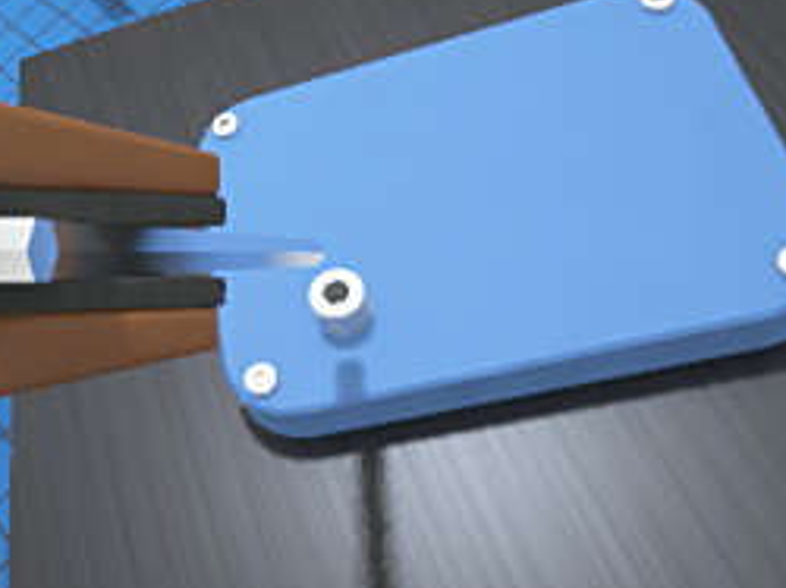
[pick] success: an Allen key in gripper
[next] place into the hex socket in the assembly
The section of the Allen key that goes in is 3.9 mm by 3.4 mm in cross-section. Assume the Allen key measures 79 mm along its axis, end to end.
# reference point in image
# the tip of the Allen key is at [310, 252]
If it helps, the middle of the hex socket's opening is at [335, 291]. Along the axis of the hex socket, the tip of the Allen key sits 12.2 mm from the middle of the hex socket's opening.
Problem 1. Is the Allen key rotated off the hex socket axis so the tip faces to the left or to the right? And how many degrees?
Right, 11°
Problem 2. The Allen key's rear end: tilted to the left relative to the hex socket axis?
Yes
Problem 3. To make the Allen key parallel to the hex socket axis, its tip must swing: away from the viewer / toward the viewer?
Toward
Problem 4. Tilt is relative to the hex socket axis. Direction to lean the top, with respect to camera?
Away from the camera.
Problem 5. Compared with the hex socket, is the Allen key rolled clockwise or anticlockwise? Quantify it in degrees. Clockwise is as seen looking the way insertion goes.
Unclear from this view: somewhere between 31° clockwise and 1° clockwise. A closer look or another angle would help.
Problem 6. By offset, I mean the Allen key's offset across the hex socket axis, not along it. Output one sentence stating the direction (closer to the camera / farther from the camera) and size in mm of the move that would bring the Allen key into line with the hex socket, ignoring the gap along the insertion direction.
Move it 1.0 mm farther from the camera.
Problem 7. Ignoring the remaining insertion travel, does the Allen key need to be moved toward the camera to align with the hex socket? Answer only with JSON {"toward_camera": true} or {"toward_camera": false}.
{"toward_camera": false}
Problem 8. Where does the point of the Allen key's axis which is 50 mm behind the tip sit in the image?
[176, 251]
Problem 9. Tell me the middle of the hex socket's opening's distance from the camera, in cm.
14.0 cm
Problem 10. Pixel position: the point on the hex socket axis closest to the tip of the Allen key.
[315, 243]
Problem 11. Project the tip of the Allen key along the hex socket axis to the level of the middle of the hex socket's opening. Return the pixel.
[331, 300]
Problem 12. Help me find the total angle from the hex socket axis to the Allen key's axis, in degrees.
32°
